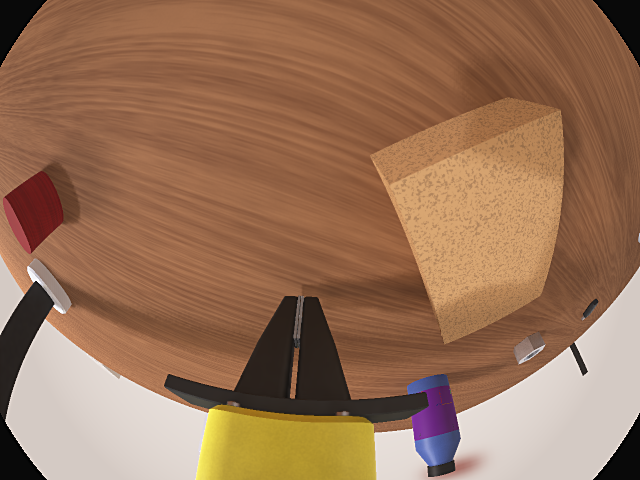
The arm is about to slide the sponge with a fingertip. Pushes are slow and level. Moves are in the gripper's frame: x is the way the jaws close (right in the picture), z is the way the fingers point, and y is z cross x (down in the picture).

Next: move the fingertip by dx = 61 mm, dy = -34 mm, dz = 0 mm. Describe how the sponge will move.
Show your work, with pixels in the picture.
The push goes from (301, 301) to (444, 247).
In the picture, it goes mostly right.
The center of mass is at (486, 241). Projected to the push's height, it's at (479, 232).
The push's line passes through the center of mass.
Pushing right, through the center of mass, slides it with almost no turn.
Answer: It slides along with almost no turn.

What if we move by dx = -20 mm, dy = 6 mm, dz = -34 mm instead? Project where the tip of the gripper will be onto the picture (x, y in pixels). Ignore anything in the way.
(249, 366)

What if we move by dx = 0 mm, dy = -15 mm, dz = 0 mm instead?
(299, 280)
